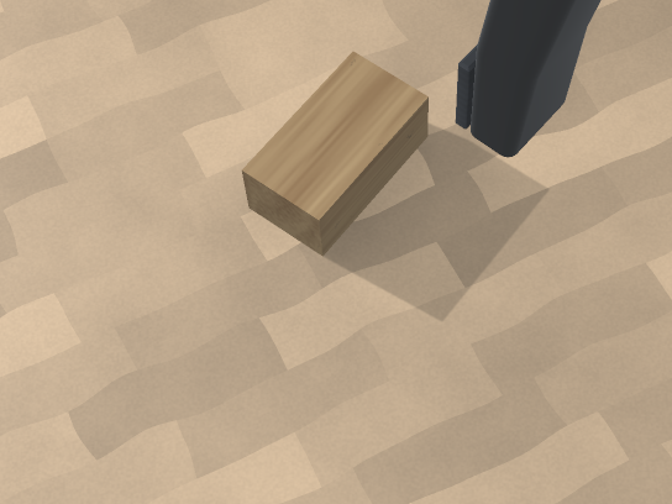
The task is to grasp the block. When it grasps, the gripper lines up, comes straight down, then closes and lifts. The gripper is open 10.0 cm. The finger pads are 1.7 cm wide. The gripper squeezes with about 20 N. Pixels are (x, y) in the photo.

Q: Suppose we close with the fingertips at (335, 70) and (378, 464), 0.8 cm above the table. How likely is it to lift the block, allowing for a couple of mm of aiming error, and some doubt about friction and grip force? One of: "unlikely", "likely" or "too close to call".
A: too close to call
